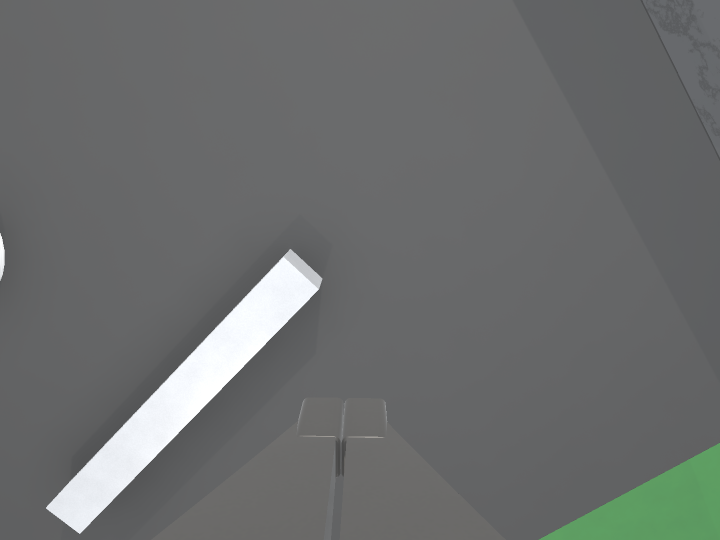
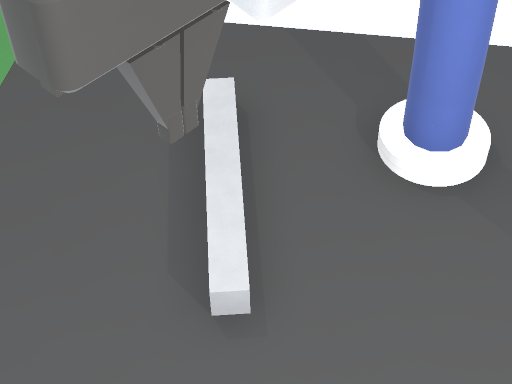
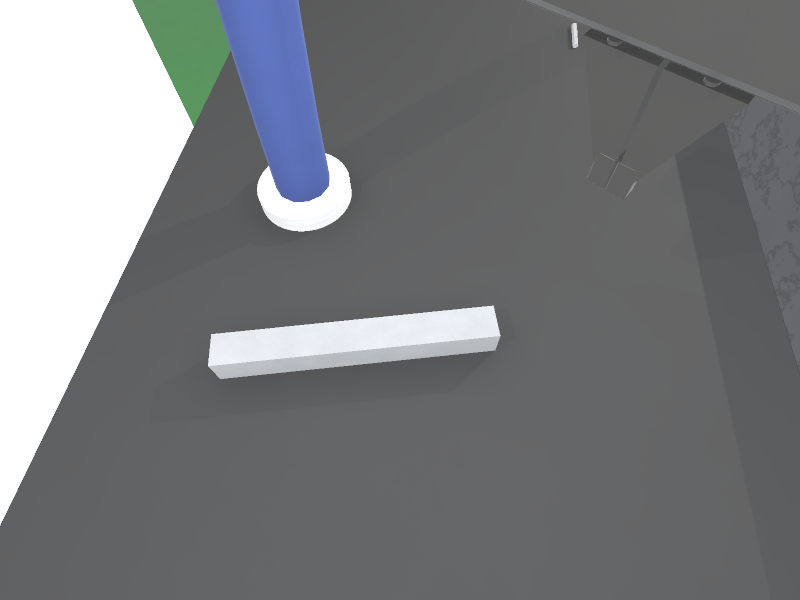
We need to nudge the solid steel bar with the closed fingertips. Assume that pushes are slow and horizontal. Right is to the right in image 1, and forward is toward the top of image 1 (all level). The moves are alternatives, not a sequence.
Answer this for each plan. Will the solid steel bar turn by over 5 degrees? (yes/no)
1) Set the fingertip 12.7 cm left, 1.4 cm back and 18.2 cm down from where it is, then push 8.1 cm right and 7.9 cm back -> yes
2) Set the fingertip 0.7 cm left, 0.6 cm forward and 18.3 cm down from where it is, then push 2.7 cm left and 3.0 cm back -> no
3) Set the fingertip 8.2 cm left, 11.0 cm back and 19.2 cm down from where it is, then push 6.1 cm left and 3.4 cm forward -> yes
